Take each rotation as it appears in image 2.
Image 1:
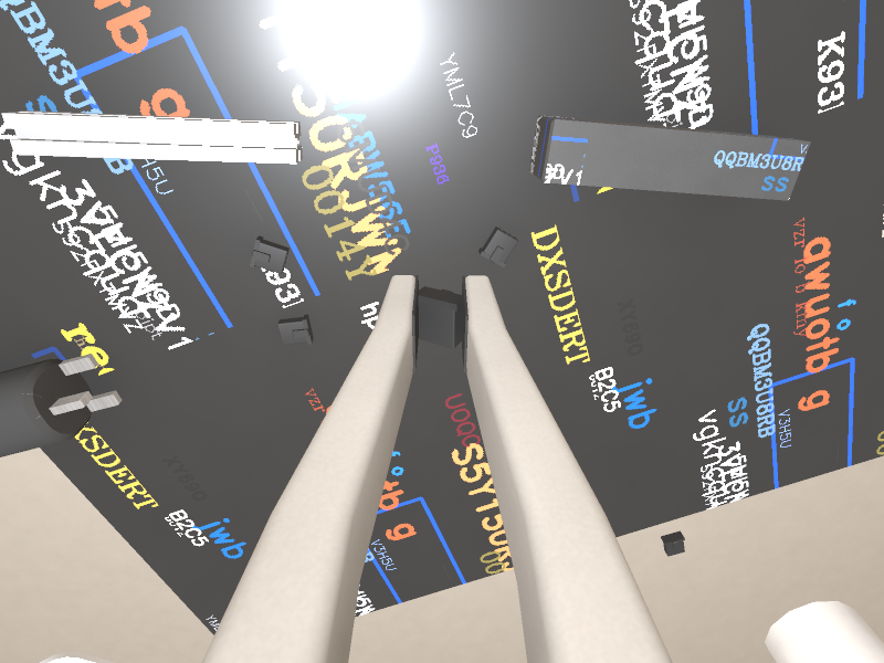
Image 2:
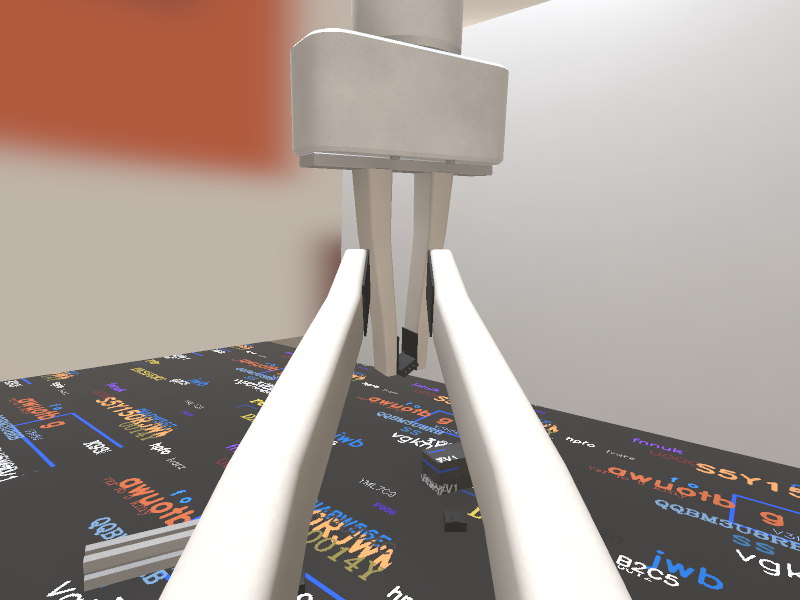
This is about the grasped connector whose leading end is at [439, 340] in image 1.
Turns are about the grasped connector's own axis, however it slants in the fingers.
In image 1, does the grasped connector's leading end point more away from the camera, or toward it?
away

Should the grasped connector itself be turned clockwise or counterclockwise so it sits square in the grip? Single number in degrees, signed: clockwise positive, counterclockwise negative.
29
